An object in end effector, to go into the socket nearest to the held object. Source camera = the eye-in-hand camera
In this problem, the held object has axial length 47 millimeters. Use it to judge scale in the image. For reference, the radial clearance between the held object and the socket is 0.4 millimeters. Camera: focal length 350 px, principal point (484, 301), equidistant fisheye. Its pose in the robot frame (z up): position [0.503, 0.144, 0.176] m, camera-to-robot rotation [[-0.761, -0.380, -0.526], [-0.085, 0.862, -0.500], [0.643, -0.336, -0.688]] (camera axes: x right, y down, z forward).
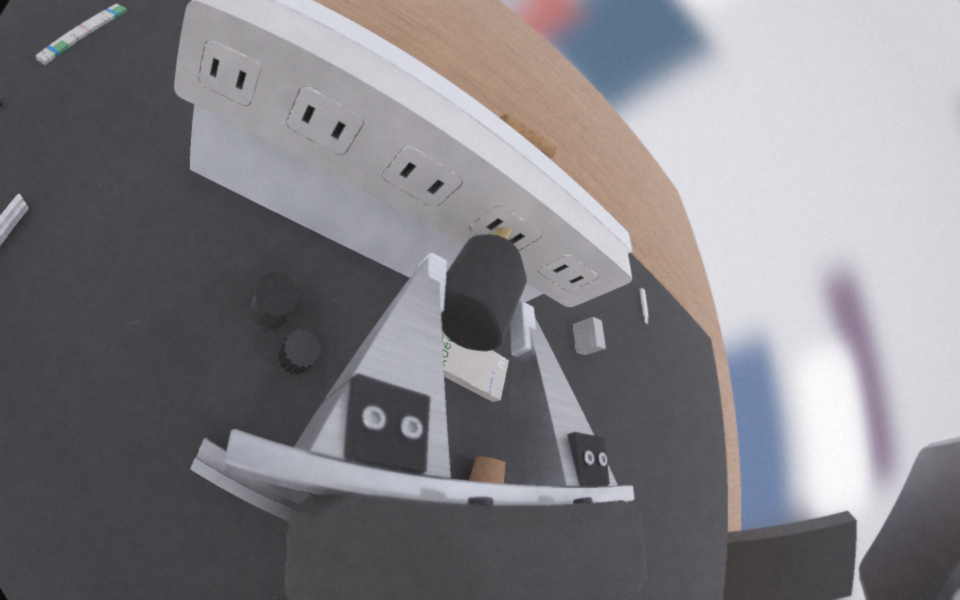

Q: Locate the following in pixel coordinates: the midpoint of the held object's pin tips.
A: (508, 241)
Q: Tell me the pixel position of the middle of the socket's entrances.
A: (505, 231)
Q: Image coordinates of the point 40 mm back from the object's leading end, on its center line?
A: (473, 308)
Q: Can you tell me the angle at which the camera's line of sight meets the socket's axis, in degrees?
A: 48 degrees
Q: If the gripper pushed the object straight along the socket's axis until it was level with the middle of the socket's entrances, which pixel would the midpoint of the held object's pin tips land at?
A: (508, 233)
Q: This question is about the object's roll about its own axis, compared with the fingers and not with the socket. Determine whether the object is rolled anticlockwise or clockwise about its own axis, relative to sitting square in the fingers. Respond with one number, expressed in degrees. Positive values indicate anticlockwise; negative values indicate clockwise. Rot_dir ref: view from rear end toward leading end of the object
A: -30
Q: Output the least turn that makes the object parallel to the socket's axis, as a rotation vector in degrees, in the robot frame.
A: [1, 0, 20]
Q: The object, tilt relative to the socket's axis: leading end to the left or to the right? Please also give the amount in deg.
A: Right, 15 degrees
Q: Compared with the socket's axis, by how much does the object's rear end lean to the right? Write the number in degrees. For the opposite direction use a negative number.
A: -15
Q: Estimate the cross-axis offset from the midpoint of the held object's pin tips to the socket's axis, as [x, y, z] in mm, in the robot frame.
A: [1.7, 0.0, -0.1]
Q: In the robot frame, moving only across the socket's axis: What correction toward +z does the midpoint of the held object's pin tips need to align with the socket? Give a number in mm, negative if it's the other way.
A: -0.1
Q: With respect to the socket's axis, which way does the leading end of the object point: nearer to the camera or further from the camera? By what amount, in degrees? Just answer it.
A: Further, 13 degrees
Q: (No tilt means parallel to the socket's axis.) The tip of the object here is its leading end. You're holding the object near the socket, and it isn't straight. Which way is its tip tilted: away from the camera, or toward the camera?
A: away
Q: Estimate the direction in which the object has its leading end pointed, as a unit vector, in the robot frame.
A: [-0.34, -0.94, 0.01]
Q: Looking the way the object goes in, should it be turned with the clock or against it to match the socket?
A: Against it
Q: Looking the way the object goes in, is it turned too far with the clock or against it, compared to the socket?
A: With it
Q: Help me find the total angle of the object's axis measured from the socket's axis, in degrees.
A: 20 degrees
